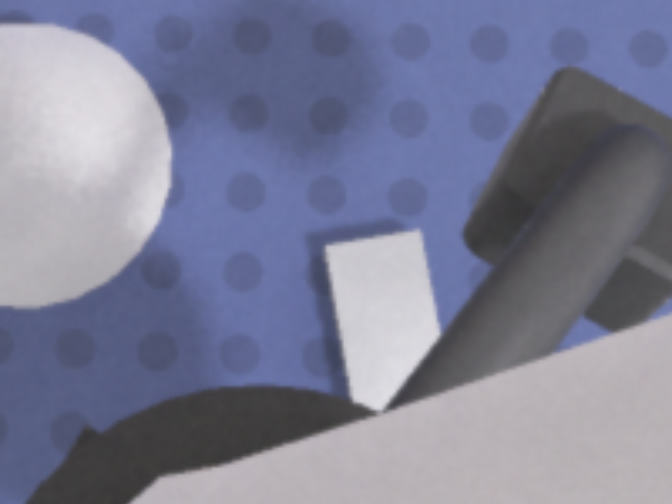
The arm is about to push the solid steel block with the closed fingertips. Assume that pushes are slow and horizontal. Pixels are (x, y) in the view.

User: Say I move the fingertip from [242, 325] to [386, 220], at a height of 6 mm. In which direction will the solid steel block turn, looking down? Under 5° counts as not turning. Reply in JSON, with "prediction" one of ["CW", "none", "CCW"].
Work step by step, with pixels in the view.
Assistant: In the view, it goes mostly right.
The center of mass is at [387, 331].
The push's line passes above the center of mass.
Pushing right, above the center of mass, turns it clockwise.
Answer: {"prediction": "CW"}
